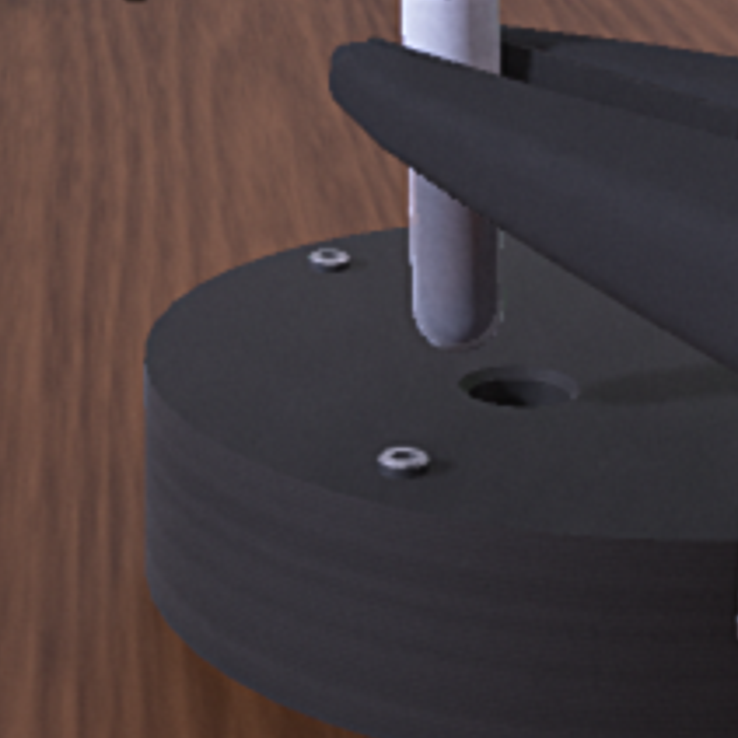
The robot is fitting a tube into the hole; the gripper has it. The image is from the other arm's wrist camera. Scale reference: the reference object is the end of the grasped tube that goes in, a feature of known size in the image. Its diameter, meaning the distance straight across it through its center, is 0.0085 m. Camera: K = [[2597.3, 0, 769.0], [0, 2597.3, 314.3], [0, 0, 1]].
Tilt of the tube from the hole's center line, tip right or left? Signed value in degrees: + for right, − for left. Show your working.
Tip at [460, 348]
30 mm back along its center line: [451, 37]
If it were straight, that would be at [470, 33]
The difference has a component of 18.9 px left
At about 11.21 px/mm, that's 18.9 / 11.21 = 1.7 mm
Its rear end leans asin(1.7 / 30) = 3° that way, so its tip points right
=> +3
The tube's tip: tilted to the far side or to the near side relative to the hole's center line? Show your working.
Tip at [460, 348]
30 mm back along its center line: [451, 37]
If it were straight, that would be at [470, 33]
The difference has a component of 4.2 px to the near side
At about 2.33 px/mm, that's 4.2 / 2.33 = 1.8 mm
Its rear end leans asin(1.8 / 30) = 3° that way, so its tip points to the far side
=> far side
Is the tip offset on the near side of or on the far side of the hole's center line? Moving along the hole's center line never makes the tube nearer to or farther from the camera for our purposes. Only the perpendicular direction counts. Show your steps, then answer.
Tip at [460, 348], hole at [519, 386]
Gap along the axis ≈ 6.6 mm
Pushed straight in, it lands at [458, 414]
Its miss has a component of 30.5 px to the near side
Scale that way ≈ 3.54 px/mm
Offset = 30.5 / 3.54 = 8.6 mm
=> near side
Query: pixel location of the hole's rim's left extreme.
[468, 384]
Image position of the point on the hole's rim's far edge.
[519, 369]
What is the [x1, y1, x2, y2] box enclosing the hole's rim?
[468, 369, 570, 403]
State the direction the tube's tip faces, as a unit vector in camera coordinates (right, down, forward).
[-0.02, 0.93, 0.37]
